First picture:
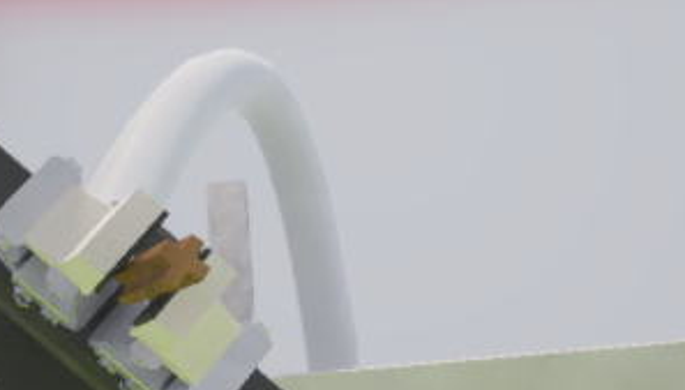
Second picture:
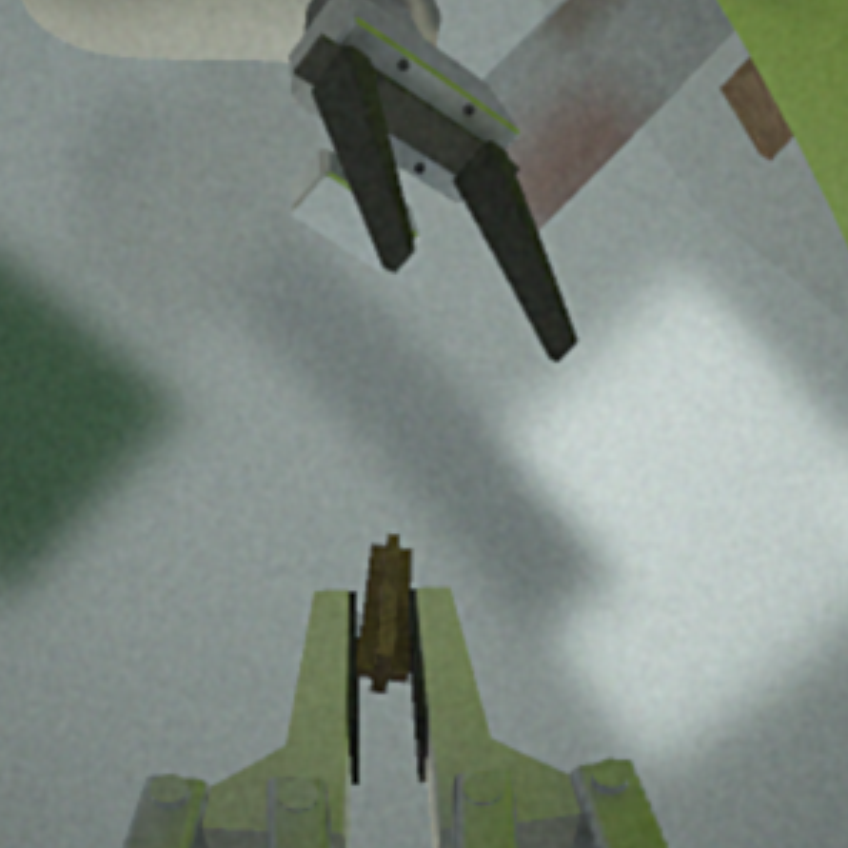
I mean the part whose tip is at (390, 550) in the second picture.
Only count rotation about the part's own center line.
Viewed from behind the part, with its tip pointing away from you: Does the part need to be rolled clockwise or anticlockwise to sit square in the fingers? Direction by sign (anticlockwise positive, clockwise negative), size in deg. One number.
9

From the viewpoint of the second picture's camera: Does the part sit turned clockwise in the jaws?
Yes
